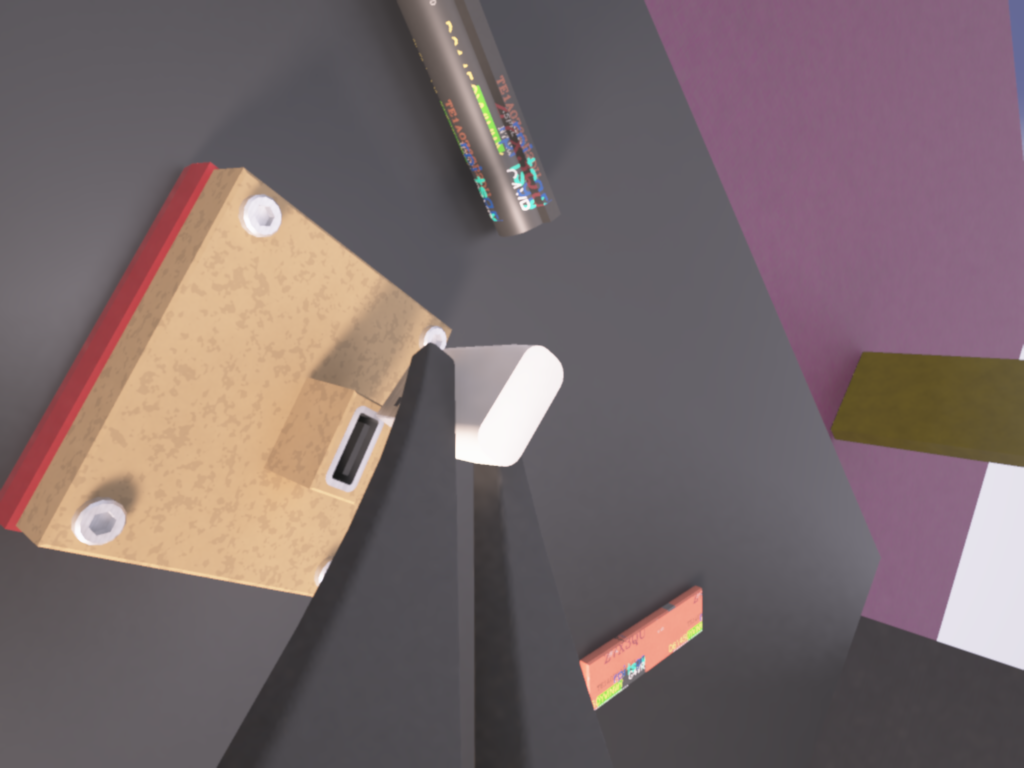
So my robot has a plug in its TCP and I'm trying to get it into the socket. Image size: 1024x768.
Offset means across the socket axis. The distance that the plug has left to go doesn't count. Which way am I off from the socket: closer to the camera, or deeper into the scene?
Deeper into the scene.
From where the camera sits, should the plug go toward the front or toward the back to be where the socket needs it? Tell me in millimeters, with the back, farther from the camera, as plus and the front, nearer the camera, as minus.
-4.5 mm
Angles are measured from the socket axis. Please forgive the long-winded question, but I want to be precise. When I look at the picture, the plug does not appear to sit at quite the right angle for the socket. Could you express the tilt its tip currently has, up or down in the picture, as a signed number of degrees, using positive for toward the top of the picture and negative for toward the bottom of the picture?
-3°
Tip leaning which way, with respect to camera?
Away from the camera.
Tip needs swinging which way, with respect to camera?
Toward the camera.
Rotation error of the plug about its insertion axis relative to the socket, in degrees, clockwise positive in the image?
+11
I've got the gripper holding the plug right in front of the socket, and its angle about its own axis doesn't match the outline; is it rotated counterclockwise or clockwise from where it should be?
It's rotated 11° clockwise from where it should be.
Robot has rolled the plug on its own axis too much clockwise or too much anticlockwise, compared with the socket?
clockwise
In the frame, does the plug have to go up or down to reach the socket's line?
It has to go down in the frame.
